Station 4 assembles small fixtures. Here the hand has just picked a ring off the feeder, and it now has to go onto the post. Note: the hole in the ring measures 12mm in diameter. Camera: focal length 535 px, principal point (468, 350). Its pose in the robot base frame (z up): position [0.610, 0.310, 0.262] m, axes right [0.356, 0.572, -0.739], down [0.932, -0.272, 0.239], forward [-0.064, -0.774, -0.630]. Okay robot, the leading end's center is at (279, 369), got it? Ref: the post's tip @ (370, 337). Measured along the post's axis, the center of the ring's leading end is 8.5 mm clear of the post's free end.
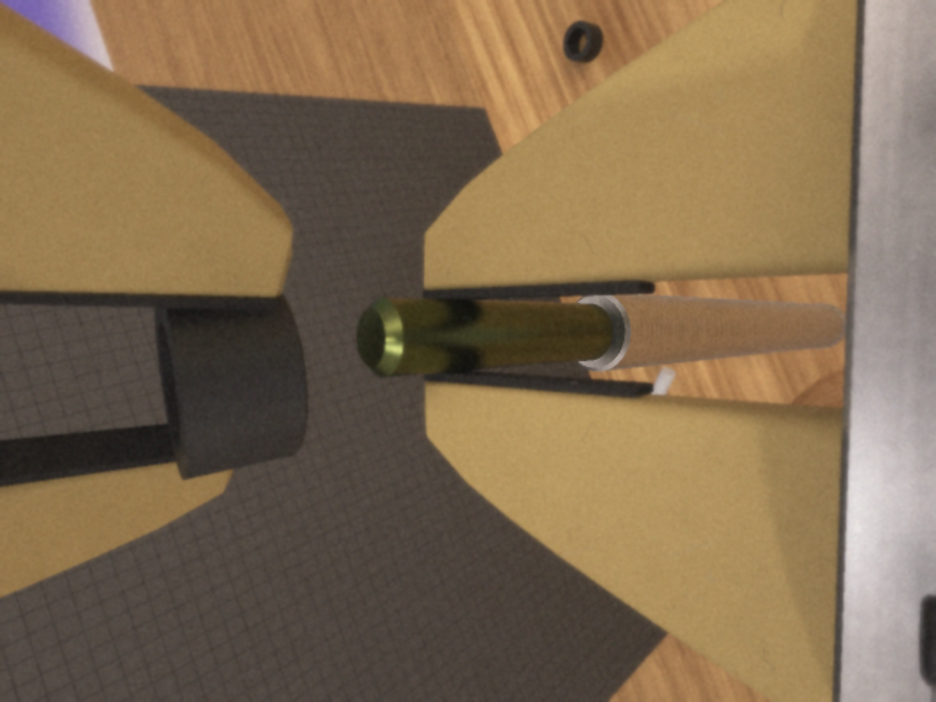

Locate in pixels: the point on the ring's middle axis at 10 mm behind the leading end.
(172, 383)

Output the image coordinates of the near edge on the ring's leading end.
(306, 371)

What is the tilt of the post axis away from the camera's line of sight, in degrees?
59.9

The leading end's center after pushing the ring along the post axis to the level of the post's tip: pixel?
(352, 364)

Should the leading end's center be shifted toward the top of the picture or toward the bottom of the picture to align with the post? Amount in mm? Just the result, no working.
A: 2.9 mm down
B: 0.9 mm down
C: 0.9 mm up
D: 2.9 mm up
D

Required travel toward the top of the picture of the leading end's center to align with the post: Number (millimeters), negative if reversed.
2.9

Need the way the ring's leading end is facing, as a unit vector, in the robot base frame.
[0.15, 0.07, -0.99]

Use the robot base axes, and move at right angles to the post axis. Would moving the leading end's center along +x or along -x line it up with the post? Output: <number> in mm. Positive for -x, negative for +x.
1.7

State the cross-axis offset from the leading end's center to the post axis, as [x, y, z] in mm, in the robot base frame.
[-1.7, 4.9, -0.6]

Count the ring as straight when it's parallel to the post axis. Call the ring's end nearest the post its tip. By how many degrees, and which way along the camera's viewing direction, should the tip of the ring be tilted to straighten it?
6.2° away from the camera

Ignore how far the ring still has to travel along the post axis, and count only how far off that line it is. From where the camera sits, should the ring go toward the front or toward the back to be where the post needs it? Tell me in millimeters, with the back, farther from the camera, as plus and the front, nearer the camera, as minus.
-4.3 mm

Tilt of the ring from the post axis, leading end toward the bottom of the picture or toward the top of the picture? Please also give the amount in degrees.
4.3° up

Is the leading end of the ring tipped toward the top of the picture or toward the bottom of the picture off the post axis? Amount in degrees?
4.3° up

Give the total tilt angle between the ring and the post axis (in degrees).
7.6
